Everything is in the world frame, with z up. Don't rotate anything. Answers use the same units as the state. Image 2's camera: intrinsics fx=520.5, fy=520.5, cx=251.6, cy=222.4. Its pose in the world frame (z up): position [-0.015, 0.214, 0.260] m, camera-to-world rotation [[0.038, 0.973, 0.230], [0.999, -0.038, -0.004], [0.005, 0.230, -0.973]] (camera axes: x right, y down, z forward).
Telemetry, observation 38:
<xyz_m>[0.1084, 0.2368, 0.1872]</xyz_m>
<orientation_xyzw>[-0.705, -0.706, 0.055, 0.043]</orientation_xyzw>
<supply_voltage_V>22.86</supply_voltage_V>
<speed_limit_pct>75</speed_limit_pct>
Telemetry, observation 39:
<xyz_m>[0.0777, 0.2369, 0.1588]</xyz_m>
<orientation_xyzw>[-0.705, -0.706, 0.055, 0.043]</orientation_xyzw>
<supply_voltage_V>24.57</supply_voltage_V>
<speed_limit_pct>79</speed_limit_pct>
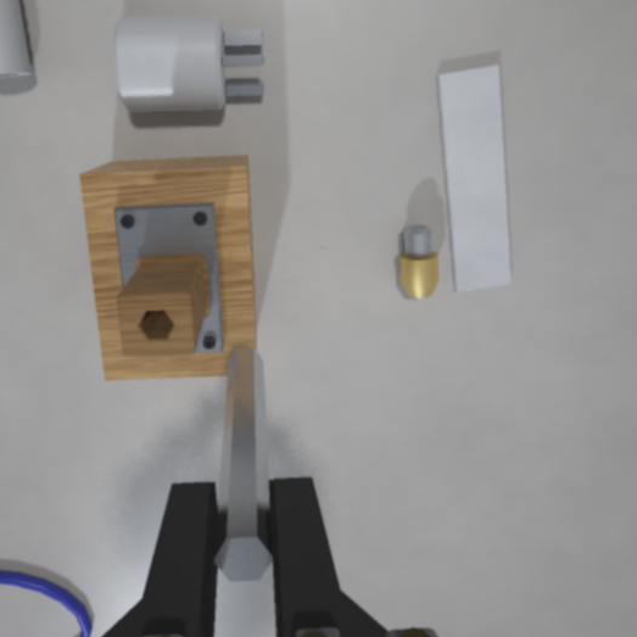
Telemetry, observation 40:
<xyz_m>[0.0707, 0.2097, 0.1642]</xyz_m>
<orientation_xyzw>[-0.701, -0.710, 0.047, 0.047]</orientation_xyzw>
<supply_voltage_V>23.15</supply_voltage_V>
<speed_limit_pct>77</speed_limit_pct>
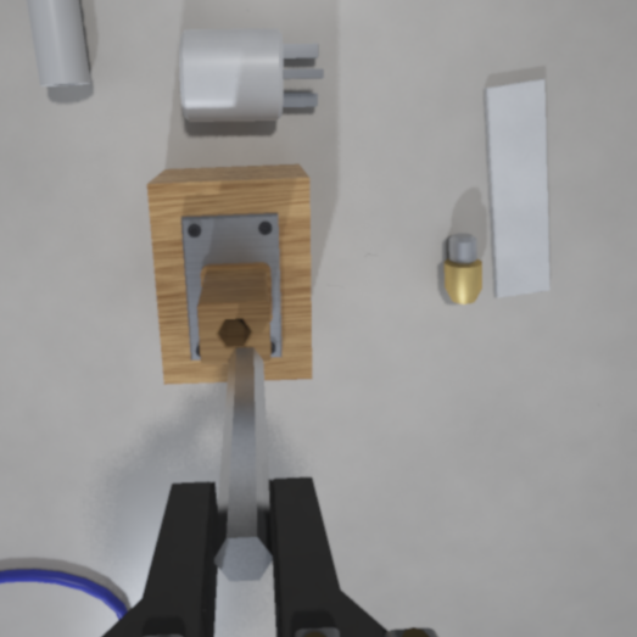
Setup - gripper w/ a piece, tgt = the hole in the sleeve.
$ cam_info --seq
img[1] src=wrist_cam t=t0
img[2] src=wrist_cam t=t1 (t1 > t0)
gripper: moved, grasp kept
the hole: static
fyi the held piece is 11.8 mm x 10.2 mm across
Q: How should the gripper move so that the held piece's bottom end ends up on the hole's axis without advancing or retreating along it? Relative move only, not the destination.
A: [-0.0073, -0.0038, 0.0000]
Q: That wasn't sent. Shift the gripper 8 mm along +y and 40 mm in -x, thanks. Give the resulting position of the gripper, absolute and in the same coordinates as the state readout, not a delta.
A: [0.0307, 0.2177, 0.1642]
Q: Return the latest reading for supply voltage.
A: 23.15 V
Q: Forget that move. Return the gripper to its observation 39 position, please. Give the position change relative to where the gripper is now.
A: [0.0070, 0.0272, -0.0054]
